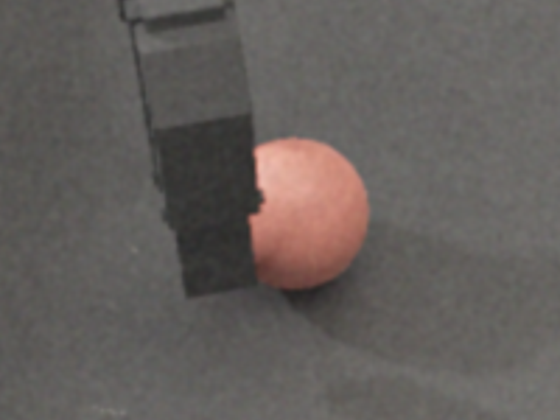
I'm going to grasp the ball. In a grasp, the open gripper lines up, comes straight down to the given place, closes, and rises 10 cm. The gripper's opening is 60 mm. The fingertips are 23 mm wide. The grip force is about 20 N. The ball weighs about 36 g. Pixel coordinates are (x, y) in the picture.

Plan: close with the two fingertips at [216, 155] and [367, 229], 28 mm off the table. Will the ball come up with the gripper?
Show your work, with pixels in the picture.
Way in: clear.
The fingers overlap it by 20 mm from their tips.
Width at the pads: 47 mm
Once gripped, the pads press on it about 10° from head-on.
Weight: about 36 g
Center of mass: [293, 213], 4 mm horizontally from the middle of where it's gripped
The pads can hold that.
Answer: Yes.
